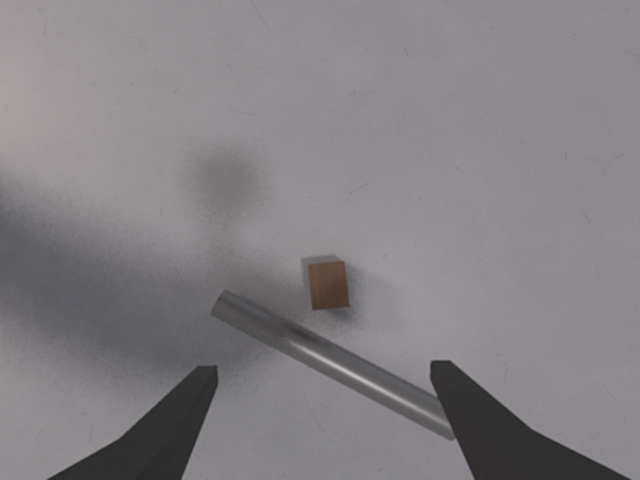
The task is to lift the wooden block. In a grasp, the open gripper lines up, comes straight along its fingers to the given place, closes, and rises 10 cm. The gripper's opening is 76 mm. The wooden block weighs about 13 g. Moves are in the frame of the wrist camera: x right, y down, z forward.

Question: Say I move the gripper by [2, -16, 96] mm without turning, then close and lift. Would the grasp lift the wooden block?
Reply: No
